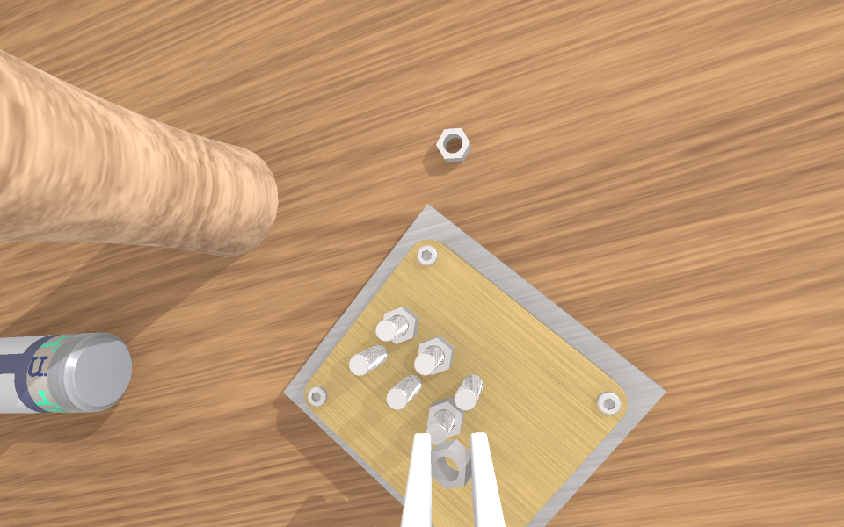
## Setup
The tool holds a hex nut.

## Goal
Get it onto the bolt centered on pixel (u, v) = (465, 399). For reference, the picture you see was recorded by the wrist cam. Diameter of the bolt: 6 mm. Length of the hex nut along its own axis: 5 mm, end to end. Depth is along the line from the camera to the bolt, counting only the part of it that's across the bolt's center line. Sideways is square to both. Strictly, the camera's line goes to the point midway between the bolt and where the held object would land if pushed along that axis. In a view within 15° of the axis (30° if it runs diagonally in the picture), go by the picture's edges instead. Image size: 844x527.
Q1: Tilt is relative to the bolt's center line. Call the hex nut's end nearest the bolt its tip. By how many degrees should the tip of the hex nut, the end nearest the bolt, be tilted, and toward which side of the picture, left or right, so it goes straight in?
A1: 11° to the left
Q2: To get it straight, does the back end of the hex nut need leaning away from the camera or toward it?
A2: Toward the camera
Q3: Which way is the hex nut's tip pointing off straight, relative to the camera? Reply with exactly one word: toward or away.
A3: toward
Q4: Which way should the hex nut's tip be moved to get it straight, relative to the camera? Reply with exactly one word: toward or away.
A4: away
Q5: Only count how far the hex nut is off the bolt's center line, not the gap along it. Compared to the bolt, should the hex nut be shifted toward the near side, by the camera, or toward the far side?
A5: Toward the near side, 13 mm.
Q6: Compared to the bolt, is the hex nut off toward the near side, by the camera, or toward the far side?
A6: Toward the far side, 13 mm.
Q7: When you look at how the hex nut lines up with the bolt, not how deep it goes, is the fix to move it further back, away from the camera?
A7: No
